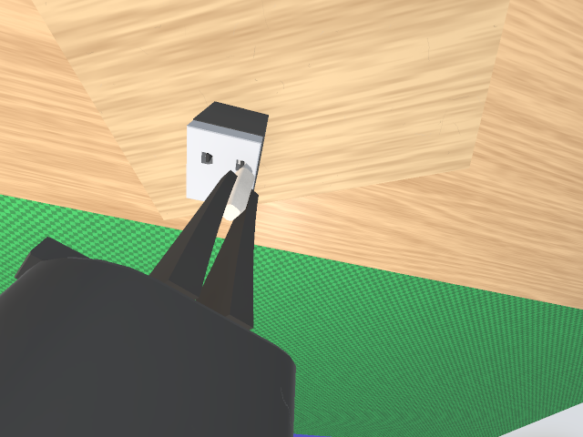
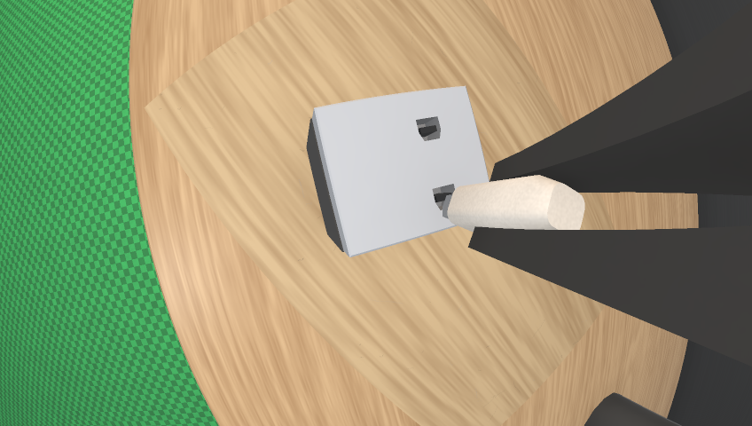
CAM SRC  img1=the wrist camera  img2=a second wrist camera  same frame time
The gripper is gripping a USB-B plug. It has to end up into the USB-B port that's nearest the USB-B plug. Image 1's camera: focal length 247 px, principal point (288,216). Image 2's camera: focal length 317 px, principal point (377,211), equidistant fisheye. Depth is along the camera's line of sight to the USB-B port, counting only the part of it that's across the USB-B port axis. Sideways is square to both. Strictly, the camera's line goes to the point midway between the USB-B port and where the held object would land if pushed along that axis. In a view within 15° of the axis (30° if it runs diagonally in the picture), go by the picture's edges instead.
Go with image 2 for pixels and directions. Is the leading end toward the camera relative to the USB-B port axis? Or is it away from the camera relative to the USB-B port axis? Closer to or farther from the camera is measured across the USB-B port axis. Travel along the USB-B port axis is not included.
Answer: Away
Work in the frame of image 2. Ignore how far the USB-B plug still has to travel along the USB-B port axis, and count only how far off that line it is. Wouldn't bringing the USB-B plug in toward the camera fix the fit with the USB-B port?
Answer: Yes
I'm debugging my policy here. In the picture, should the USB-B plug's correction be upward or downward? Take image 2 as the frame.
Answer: Upward
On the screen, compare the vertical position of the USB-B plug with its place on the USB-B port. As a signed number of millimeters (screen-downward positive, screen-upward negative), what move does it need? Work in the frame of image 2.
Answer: -4.2 mm
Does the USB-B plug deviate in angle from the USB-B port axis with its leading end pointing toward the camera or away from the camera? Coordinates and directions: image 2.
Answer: Away
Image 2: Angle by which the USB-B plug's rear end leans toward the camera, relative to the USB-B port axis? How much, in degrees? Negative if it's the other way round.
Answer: 2
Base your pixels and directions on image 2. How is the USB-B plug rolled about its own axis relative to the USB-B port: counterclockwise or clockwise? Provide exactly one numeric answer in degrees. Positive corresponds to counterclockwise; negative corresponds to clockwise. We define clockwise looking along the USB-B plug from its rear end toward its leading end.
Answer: -35
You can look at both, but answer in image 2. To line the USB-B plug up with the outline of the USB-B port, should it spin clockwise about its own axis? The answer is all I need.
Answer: No
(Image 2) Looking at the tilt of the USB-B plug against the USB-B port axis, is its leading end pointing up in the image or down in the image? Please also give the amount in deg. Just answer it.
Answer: Down, 1°
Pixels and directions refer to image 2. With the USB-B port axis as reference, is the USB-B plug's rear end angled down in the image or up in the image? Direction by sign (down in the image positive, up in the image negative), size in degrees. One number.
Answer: -1
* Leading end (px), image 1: (246,169)
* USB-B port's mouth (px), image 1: (241,166)
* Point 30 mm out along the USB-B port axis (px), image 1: (234,185)
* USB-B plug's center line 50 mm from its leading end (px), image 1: (231,208)
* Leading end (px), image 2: (452,209)
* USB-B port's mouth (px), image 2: (445,197)
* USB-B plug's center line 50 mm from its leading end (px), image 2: (554,209)
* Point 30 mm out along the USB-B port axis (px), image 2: (494,196)
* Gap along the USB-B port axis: 3.9 mm
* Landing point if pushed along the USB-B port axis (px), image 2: (447,209)
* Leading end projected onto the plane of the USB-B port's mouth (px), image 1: (247,167)
